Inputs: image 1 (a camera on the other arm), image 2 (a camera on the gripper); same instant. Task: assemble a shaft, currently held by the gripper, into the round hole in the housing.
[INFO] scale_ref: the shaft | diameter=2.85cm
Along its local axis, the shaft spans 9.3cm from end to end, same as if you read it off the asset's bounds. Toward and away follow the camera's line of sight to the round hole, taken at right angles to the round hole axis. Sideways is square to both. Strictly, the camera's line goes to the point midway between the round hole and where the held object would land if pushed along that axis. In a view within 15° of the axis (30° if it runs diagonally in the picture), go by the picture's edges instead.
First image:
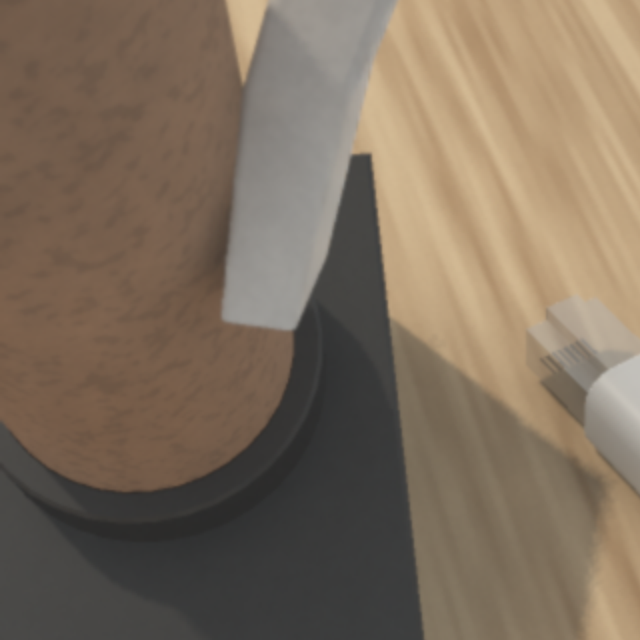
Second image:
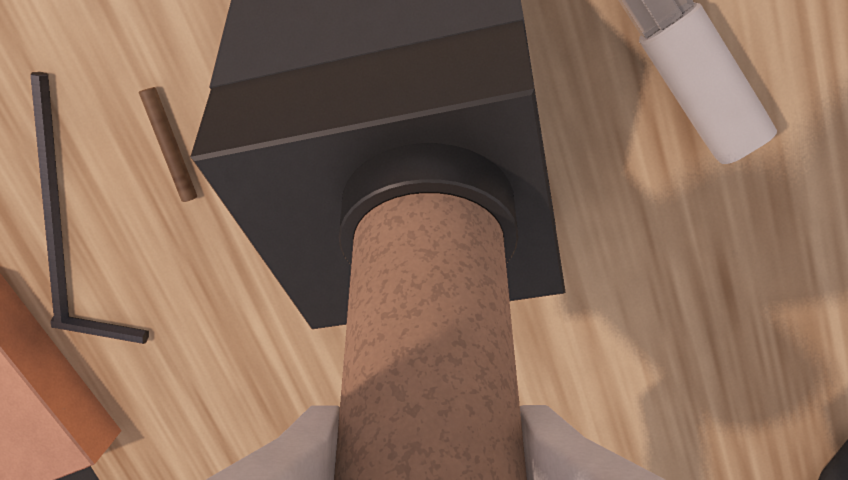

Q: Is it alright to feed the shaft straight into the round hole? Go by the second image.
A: Yes. It's lined up and straight, so guide it straight in.
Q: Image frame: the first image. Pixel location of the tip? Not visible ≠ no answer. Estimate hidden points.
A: (143, 348)
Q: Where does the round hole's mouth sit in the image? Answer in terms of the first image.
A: (143, 348)
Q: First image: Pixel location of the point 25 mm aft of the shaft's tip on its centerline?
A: (98, 255)
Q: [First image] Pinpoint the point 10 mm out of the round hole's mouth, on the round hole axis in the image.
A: (127, 315)
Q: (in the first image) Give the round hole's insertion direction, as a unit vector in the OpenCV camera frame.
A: [-0.14, 0.35, 0.93]
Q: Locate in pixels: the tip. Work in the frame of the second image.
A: (428, 244)
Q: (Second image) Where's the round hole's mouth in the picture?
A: (428, 243)
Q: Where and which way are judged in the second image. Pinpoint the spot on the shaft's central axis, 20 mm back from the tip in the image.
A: (429, 334)
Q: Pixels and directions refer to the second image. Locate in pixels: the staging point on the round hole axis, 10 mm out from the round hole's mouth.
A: (429, 286)
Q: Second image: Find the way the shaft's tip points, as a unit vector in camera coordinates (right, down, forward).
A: [0.00, -0.77, 0.64]
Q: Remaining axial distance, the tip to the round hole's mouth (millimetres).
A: 0.2 mm
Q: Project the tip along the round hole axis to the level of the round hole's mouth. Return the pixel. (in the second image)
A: (428, 243)
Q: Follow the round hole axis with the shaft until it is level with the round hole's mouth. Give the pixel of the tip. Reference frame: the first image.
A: (144, 348)
